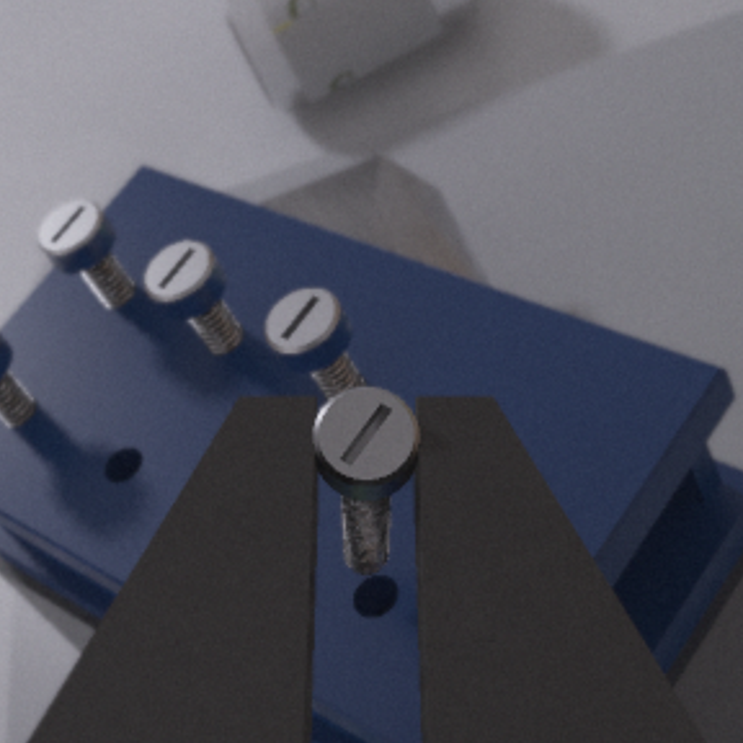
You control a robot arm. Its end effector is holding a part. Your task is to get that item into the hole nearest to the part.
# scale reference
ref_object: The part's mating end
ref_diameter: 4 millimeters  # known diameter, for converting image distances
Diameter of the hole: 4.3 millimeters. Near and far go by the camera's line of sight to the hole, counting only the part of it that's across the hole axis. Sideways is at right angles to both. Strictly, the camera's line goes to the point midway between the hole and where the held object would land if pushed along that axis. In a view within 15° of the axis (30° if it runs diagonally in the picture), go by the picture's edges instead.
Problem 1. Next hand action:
Tilt the part's top 9.2° to the left and 24.2° further from the camera, pivoting on its tip. Shift the part 1.5 mm to the left and 1.9 mm nearer to the camera. Then push it straight in.
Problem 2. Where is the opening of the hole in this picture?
(375, 596)
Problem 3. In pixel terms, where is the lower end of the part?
(366, 554)
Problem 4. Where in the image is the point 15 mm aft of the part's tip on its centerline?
(366, 500)
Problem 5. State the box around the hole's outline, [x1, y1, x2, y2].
[352, 574, 398, 618]
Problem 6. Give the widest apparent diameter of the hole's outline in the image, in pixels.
49 px
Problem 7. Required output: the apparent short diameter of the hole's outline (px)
39 px
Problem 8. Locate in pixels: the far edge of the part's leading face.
(355, 535)
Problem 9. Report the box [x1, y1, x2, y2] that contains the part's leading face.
[344, 533, 388, 575]
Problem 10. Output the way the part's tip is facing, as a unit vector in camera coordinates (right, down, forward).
[0.00, 0.40, 0.92]
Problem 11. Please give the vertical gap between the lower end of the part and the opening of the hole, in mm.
3.2 mm
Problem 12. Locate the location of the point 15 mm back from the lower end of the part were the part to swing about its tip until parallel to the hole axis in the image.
(300, 461)
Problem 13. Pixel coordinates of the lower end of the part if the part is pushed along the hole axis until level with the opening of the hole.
(378, 572)
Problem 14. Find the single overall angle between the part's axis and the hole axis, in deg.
25.8°
